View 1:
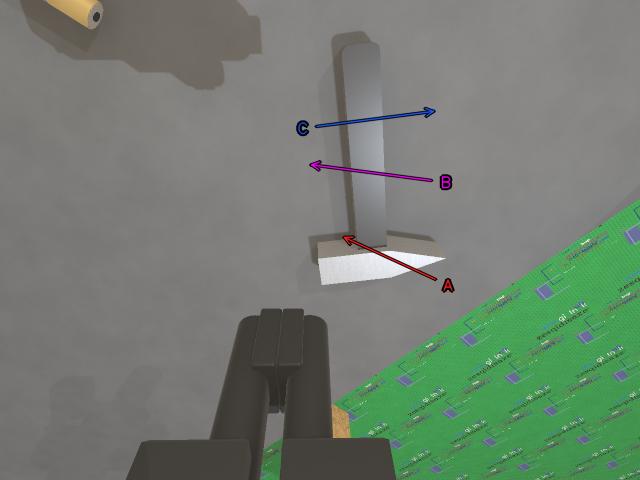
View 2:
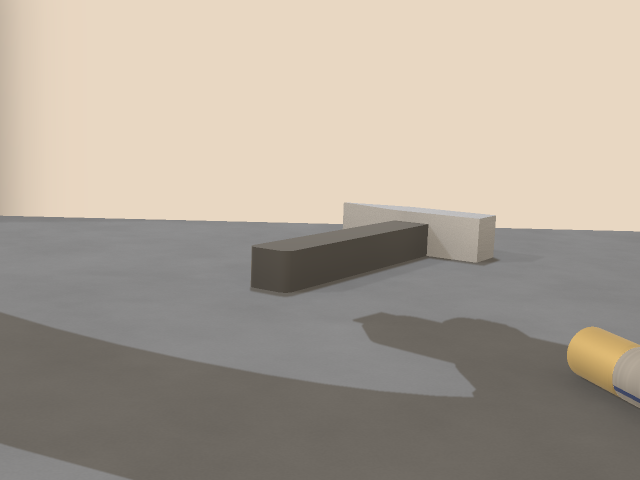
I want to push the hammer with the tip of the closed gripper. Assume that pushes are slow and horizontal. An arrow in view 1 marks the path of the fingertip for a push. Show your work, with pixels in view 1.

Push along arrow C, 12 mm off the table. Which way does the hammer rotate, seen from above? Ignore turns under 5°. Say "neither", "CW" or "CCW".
Center of mass: (367, 250)
Path: (316, 126) to (433, 111)
Looking along the push, its line passes 113 mm left of the center of mass.
Pushing on the left turns it clockwise.
Answer: CW
